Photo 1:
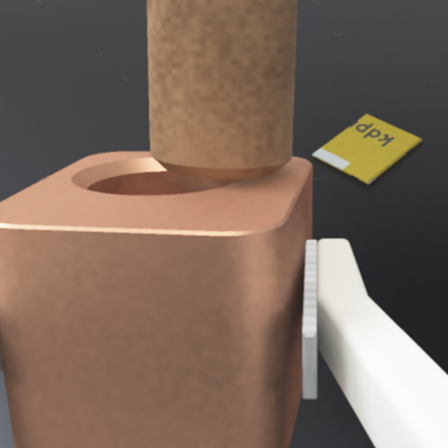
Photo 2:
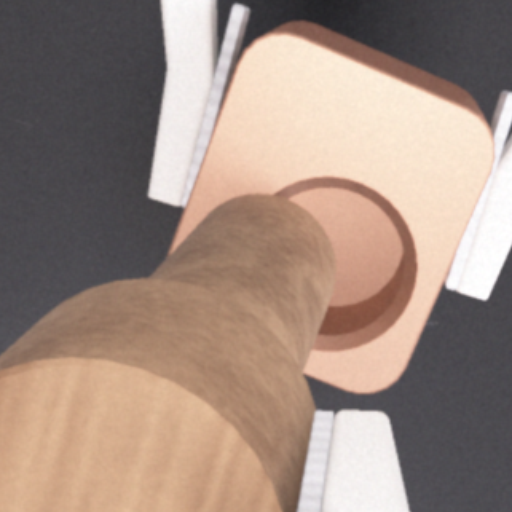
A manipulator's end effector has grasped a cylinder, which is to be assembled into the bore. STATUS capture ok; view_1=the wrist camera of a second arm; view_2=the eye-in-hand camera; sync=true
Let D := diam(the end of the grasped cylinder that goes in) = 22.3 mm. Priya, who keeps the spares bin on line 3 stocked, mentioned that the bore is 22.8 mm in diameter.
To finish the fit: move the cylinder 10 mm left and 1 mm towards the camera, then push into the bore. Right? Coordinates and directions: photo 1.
No. Tilt the cylinder's back end 3 degrees left, pivoting on its tip. Then make that move, and push it straight in.
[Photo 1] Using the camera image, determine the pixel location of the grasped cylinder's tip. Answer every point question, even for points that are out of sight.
(221, 167)
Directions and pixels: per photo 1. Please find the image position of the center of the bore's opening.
(160, 174)
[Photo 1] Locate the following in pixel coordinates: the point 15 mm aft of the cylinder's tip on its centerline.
(222, 70)
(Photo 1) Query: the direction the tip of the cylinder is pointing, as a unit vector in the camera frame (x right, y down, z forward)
[-0.05, 0.95, 0.32]
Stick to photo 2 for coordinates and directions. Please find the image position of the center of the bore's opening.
(328, 266)
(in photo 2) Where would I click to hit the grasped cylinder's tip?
(263, 265)
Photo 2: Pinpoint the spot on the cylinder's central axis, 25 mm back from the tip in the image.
(236, 309)
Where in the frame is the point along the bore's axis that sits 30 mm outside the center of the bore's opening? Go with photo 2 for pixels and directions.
(316, 318)
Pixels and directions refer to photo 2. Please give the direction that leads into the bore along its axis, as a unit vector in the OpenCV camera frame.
[0.01, -0.35, 0.94]
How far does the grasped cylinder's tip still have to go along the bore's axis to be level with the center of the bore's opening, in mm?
1 mm
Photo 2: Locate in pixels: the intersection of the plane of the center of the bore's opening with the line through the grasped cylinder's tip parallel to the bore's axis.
(264, 264)
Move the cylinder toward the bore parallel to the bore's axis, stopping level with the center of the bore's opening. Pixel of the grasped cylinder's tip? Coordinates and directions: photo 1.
(221, 170)
